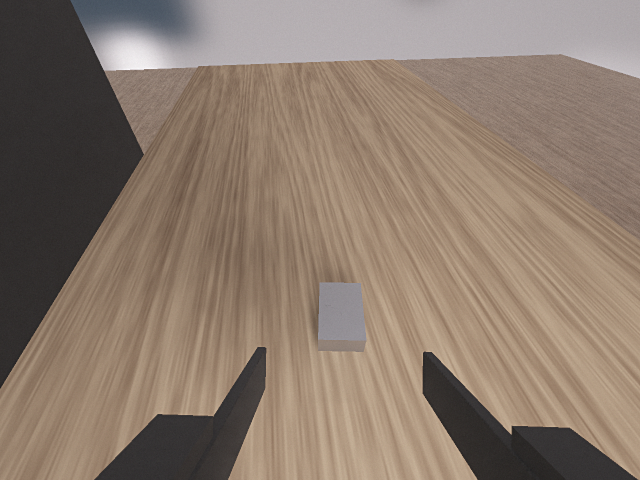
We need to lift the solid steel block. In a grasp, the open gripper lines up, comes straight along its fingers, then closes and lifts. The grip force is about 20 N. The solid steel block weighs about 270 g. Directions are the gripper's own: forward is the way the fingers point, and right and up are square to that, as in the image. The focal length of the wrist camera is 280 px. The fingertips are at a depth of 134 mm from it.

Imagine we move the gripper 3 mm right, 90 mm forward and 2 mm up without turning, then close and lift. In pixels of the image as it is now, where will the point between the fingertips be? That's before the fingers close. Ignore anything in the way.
(339, 315)

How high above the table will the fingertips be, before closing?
14 mm

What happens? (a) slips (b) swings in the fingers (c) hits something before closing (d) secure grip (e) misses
d

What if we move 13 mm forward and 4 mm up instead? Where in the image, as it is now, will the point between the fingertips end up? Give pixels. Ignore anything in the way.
(342, 350)

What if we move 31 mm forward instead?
(340, 345)

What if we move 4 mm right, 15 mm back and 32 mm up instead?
(356, 311)

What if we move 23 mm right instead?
(391, 370)
